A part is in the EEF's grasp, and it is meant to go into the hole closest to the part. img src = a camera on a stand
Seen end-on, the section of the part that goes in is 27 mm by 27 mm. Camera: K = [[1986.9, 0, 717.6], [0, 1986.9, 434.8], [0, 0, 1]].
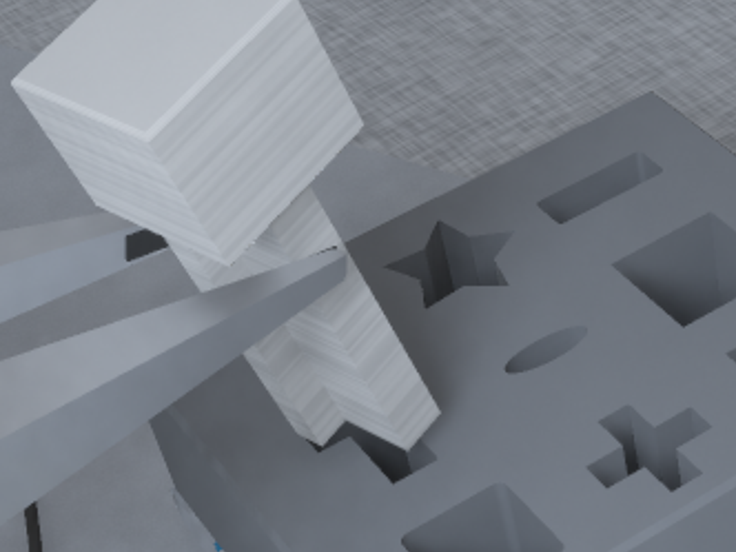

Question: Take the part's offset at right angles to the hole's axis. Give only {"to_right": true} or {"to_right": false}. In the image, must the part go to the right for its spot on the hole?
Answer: {"to_right": false}
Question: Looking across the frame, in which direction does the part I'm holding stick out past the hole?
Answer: To the right.
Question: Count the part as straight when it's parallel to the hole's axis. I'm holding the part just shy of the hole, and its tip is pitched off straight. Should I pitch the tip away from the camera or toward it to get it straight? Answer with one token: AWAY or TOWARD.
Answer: TOWARD
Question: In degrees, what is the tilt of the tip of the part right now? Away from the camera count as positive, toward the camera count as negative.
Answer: +4°
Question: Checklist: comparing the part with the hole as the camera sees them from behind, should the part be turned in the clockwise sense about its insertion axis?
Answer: Yes
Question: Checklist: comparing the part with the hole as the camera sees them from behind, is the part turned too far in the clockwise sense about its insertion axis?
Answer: No
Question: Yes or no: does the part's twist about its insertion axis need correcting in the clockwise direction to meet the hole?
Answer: Yes
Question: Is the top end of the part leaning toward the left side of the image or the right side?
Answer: Left side
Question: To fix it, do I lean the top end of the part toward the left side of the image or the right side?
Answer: Right side
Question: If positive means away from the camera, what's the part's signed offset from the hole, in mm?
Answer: +1.7 mm
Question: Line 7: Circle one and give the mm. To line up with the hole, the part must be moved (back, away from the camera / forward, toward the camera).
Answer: Forward, toward the camera, 1.7 mm
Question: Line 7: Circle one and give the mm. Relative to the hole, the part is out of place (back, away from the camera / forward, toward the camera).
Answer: Back, away from the camera, 1.7 mm
